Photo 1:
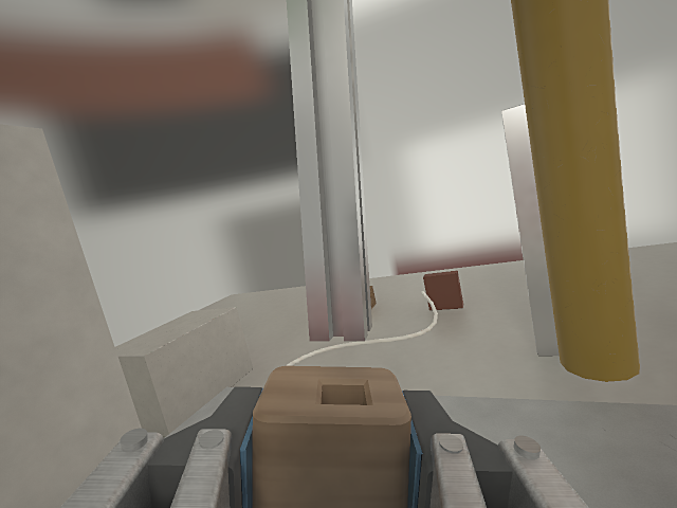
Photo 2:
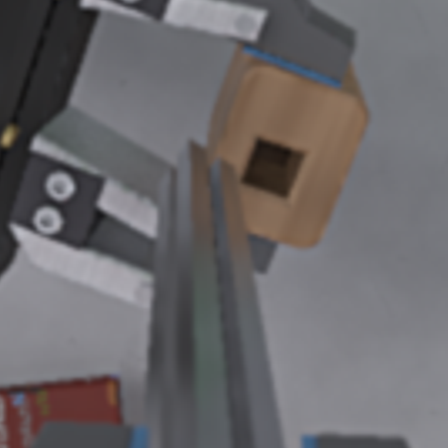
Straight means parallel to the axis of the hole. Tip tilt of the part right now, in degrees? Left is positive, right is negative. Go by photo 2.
+4°
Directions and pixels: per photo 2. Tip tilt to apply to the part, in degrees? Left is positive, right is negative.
-4°
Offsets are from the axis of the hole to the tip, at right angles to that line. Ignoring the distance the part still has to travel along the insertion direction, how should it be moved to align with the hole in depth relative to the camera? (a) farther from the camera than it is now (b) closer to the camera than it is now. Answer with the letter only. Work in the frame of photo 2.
a
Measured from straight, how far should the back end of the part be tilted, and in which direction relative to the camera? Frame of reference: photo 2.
4°, away from the camera
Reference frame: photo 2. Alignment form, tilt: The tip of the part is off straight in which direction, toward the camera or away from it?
The tip is off straight by 4° away from the camera.
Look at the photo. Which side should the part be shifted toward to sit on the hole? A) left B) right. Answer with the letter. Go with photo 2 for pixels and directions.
B
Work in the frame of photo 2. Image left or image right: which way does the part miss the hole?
Image left
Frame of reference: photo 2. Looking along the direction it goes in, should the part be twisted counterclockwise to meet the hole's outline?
Yes.
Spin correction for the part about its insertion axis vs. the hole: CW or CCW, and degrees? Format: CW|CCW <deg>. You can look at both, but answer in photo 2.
CCW 13
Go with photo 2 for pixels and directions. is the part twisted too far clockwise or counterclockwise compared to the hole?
clockwise
